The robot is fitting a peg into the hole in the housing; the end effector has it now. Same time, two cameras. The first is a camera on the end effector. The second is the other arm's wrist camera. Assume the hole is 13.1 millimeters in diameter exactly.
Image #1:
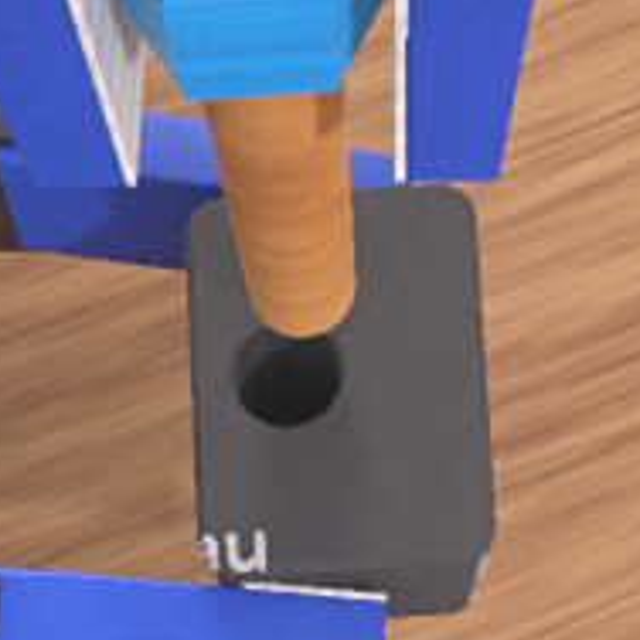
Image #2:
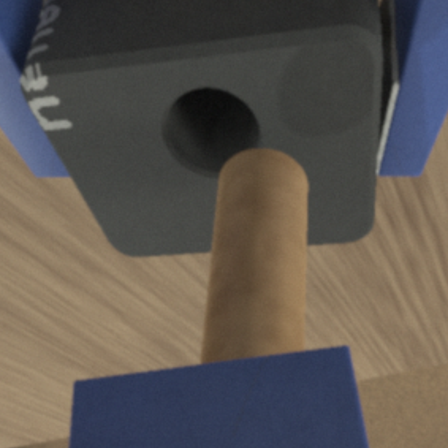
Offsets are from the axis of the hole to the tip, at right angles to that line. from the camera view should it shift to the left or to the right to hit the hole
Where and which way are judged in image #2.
to the left
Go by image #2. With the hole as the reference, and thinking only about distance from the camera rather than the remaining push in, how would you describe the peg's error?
Further from the camera than the target
